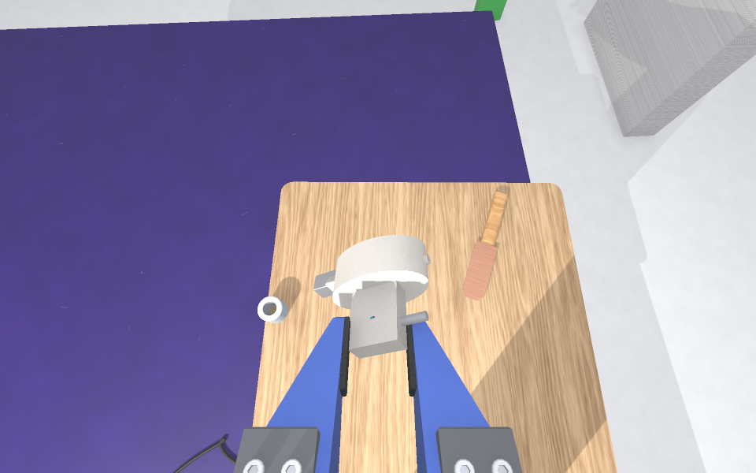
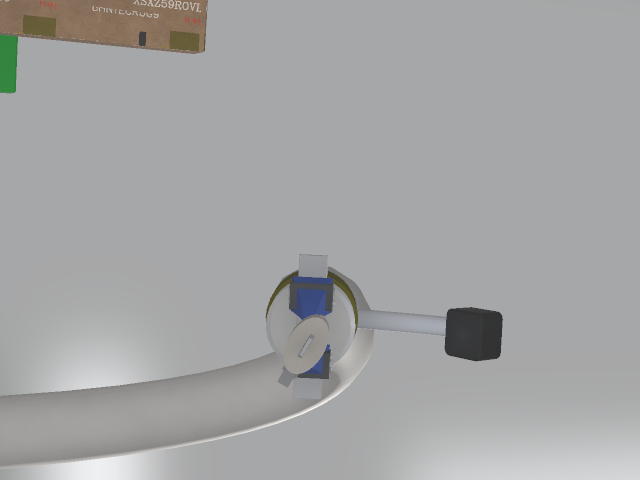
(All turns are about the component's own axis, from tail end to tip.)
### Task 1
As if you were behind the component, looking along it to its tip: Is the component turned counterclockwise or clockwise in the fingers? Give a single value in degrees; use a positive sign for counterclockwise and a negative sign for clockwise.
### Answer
27.9
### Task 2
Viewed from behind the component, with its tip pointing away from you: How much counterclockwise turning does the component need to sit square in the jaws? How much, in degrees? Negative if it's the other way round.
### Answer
-27.9
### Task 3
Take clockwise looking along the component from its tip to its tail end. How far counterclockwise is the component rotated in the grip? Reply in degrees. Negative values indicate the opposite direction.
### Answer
-27.9
